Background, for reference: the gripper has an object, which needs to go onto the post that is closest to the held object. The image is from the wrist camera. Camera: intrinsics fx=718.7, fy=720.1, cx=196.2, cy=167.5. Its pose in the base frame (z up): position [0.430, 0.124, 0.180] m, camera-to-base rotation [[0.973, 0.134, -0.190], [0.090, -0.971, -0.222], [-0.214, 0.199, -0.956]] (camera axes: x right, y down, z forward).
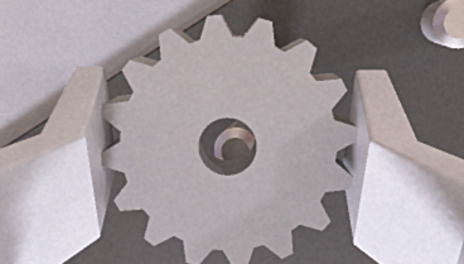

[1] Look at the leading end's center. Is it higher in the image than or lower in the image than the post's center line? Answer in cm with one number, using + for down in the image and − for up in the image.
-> -0.44
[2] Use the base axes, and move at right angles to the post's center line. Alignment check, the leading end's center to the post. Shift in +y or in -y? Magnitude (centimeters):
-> -y, 0.43 cm
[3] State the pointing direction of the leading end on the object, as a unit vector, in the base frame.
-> [-0.15, -0.01, -0.99]
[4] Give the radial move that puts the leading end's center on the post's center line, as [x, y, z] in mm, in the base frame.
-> [0.8, -4.3, 0.0]
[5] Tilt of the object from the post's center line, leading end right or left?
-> Left
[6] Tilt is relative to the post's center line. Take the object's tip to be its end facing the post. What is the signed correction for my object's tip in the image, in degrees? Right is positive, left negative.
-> 9°
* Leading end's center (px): [228, 134]
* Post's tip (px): [235, 152]
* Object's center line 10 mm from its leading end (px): [227, 143]
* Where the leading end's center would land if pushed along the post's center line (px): [233, 130]
